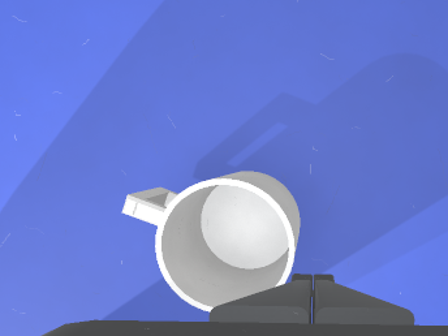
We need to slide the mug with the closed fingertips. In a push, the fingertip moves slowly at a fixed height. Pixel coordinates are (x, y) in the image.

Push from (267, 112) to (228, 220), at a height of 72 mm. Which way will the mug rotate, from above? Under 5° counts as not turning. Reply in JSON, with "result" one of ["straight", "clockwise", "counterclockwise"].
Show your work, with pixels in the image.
In the image, it goes mostly down.
The center of mass is at (233, 228). Projected to the push's height, it's at (221, 239).
The push's line passes through the center of mass.
Pushing down, through the center of mass, slides it with almost no turn.
Answer: {"result": "straight"}
